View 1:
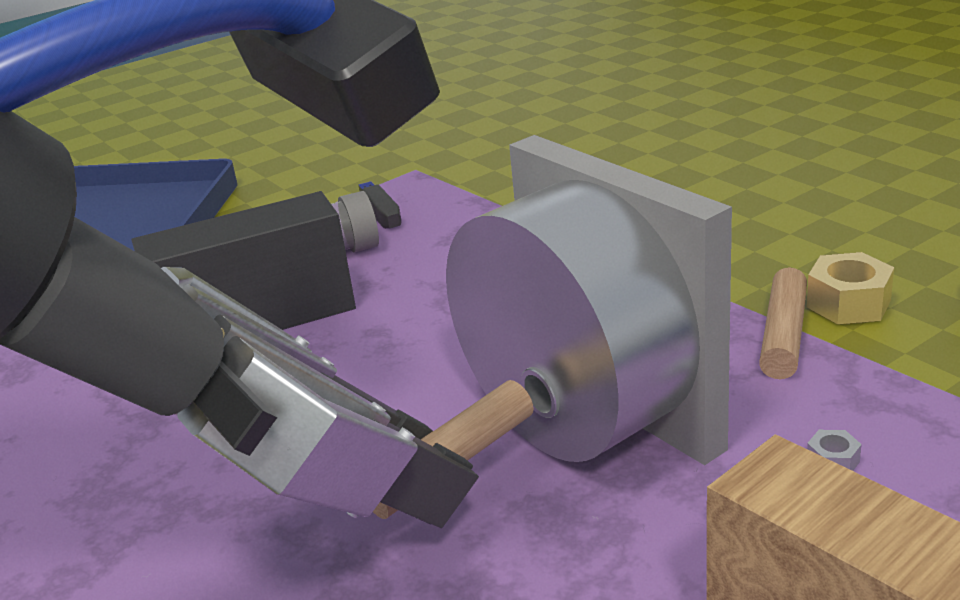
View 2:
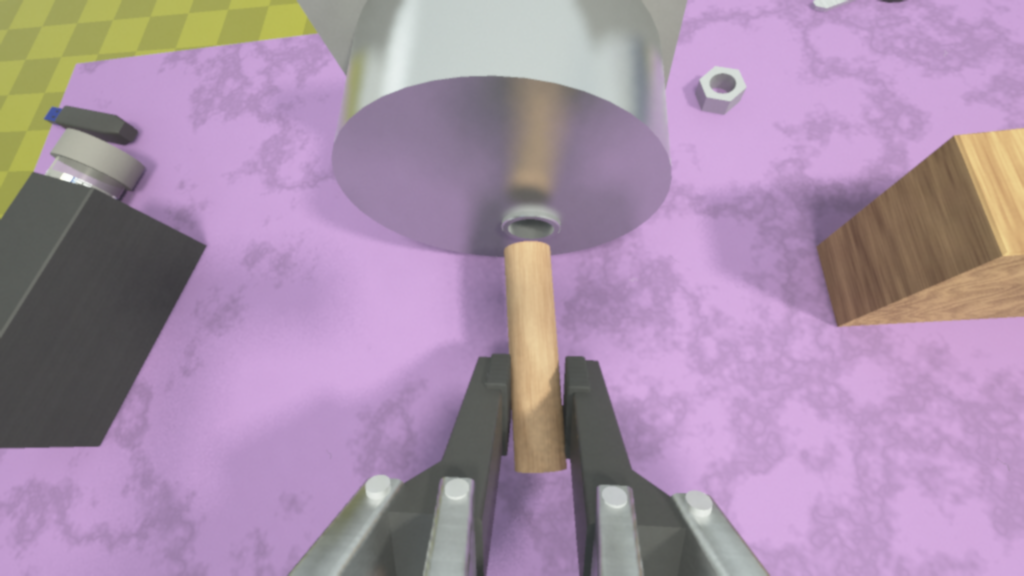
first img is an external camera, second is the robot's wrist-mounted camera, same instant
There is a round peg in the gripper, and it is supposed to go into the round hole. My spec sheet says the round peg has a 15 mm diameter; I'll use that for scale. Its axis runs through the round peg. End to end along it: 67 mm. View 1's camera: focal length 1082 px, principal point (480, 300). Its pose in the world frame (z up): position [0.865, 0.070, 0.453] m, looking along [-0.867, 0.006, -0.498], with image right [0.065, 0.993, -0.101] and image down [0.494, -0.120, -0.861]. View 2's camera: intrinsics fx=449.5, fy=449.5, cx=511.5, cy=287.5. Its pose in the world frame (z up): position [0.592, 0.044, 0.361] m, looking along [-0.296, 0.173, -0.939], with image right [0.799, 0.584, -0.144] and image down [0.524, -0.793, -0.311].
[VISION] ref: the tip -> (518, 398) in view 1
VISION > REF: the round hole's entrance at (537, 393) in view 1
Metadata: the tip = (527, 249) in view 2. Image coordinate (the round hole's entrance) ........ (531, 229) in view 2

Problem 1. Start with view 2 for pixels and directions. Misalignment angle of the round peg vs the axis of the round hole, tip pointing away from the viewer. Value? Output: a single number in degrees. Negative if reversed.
-2
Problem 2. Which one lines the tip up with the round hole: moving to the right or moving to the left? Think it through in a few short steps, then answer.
Tip at (527, 249), round hole at (531, 229)
Gap along the axis ≈ 8.1 mm
Pushed straight in, it lands at (527, 227)
Its miss has a component of 3.4 px to the left
Scale that way ≈ 3.0 px/mm
Offset = 3.4 / 3.0 = 1.1 mm
Final answer: Right
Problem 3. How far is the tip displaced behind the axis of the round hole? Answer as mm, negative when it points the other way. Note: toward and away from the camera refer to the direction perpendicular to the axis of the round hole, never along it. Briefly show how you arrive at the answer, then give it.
View 2: tip at (527, 249), round hole at (531, 229)
View 1: tip at (518, 398), round hole at (537, 393)
Let g be the gap along the axis, d the offset away from view 2's camera, and s the offset to the right in view 2
s ≈ -1.1 mm
In view 2 it looks 6.6 mm out along the axis: 0.9 g + 0.43 d = 6.6
In view 1 it looks -1.9 mm across the axis (down is positive): 0.66 d + 0.75 s = -1.9
Solving: g = 8.1 mm, d = -1.6 mm
Final answer: -1.6
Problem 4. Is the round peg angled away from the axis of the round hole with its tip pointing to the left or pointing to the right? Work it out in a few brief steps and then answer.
Tip at (527, 249)
50 mm back along its center line: (537, 408)
If it were straight, that would be at (522, 408)
The difference has a component of 15.1 px to the right
At about 3.41 px/mm, that's 15.1 / 3.41 = 4.4 mm
Its tail end leans asin(4.4 / 50) = 5° that way, so its tip points to the left
Final answer: Left
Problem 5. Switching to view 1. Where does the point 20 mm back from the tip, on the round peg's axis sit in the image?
(477, 426)
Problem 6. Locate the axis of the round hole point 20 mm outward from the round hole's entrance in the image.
(494, 417)
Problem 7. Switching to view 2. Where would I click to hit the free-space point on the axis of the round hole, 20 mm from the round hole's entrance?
(529, 286)
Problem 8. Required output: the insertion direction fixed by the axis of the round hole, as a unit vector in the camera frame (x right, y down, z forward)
[0.04, -0.95, 0.31]
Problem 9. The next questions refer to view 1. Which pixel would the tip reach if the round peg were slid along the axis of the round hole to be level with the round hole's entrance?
(535, 389)
